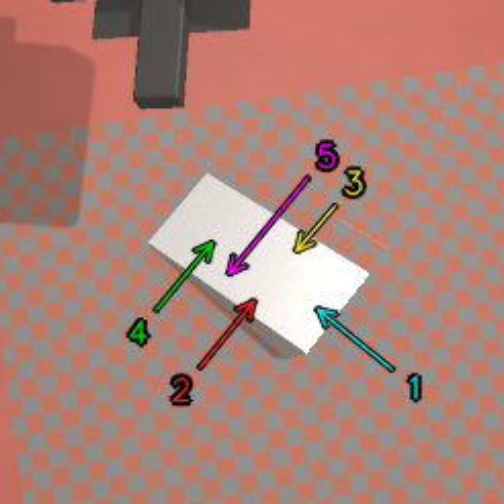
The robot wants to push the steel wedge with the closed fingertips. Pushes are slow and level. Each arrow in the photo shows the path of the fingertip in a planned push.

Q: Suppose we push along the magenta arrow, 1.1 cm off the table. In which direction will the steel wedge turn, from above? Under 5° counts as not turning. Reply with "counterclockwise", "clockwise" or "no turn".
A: counterclockwise
